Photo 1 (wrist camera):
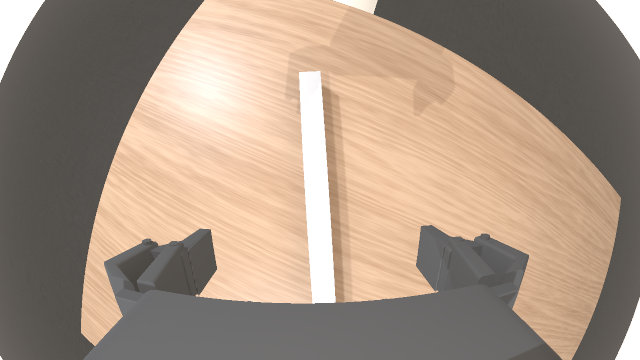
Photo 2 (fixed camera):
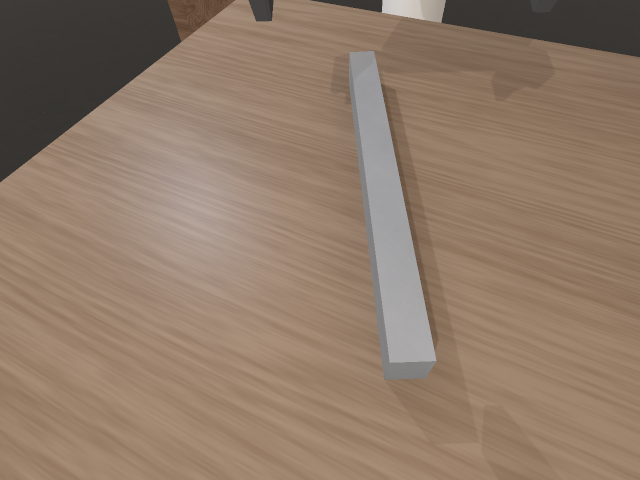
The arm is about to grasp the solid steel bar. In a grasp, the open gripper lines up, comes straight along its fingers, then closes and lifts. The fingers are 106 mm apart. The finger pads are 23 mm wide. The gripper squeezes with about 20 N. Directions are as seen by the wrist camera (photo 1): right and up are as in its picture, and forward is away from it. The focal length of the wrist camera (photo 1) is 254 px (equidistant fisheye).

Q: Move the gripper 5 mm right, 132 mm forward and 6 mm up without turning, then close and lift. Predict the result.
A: It's held firmly, and lifts cleanly.

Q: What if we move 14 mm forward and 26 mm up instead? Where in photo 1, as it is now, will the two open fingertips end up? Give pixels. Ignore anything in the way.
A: (221, 198) and (410, 195)

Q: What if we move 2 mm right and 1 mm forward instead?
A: (217, 249) and (420, 246)
